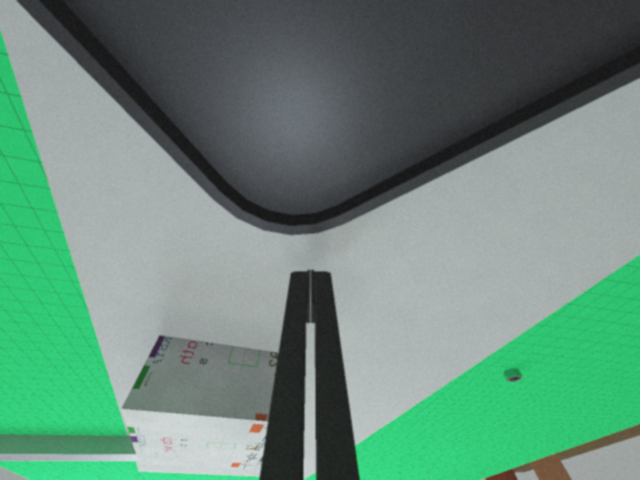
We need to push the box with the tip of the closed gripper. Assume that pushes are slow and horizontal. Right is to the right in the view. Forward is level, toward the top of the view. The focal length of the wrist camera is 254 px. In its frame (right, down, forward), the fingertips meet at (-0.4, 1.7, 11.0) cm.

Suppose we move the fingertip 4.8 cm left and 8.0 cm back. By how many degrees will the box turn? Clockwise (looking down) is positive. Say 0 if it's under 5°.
0

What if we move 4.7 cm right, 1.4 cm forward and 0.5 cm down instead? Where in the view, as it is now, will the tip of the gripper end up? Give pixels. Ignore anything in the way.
(423, 245)
